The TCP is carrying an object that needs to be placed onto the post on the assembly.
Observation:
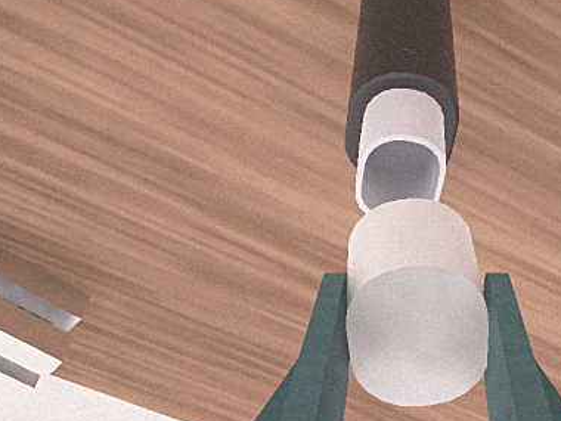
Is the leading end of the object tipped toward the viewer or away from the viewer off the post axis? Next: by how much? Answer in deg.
9° away

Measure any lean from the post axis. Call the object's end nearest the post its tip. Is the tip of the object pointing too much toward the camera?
No

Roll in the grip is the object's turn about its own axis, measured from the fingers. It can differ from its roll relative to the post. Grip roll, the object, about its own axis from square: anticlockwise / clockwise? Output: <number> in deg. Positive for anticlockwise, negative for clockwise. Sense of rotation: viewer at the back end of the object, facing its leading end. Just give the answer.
4

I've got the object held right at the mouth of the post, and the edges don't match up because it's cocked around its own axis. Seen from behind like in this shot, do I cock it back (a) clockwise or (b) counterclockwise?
a

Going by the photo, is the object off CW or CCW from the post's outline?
It's off 14° CCW.

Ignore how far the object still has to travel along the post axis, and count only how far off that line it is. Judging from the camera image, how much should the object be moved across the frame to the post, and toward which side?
2.1 mm toward the left

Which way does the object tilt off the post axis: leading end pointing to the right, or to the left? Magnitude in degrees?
3° left

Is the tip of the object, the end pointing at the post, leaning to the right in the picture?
No

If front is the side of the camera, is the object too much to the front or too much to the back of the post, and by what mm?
Too much to the back, 0.8 mm.

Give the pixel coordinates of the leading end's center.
(412, 264)

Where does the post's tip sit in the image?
(400, 181)

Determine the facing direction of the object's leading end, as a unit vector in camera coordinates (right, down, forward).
[-0.06, -0.44, 0.90]

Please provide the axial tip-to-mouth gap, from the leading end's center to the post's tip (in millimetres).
20.0

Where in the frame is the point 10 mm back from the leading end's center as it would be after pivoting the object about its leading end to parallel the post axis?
(411, 312)

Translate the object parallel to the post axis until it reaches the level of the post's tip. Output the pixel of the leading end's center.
(412, 184)

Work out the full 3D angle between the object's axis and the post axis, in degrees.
10
